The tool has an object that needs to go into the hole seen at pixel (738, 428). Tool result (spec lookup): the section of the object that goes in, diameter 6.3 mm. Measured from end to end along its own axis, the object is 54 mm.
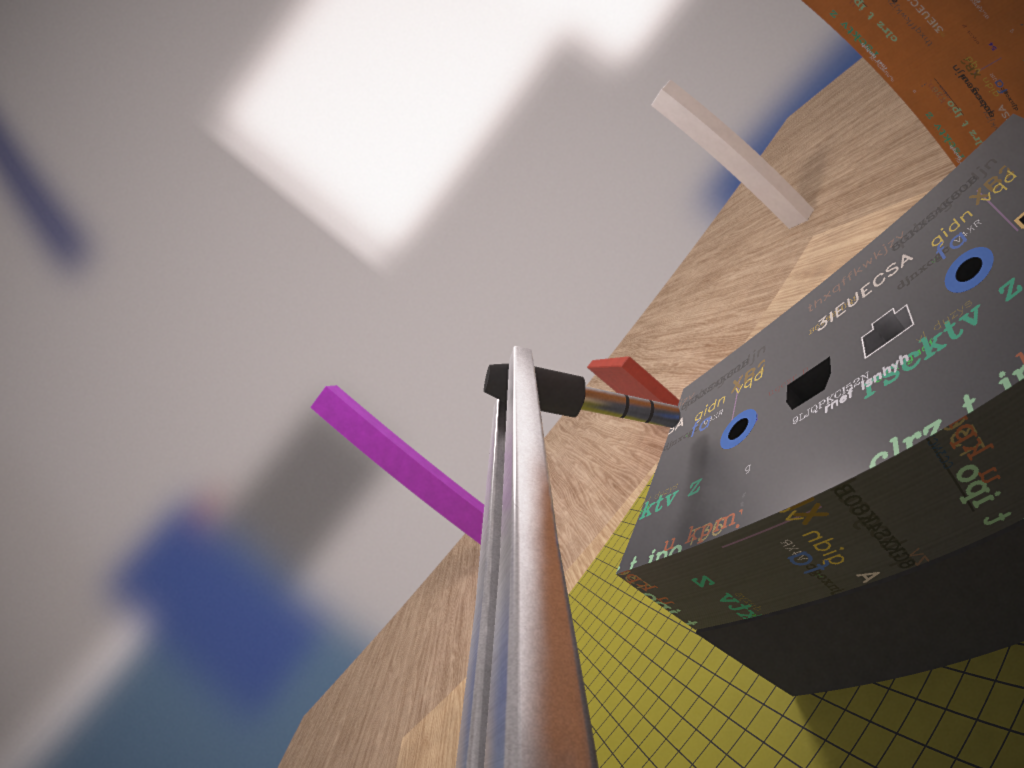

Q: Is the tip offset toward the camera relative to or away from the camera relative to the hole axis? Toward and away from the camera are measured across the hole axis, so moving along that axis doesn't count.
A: away

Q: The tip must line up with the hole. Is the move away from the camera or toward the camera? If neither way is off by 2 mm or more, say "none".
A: toward

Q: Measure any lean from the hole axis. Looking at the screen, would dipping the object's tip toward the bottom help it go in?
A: Yes

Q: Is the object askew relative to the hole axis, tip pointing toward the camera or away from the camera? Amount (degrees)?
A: away, 13 degrees
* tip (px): (676, 417)
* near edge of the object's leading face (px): (679, 419)
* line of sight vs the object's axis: 61 degrees
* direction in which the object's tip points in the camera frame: [0.97, 0.20, 0.17]
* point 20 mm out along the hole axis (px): (682, 377)
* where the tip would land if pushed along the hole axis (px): (694, 433)
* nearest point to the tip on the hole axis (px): (718, 410)
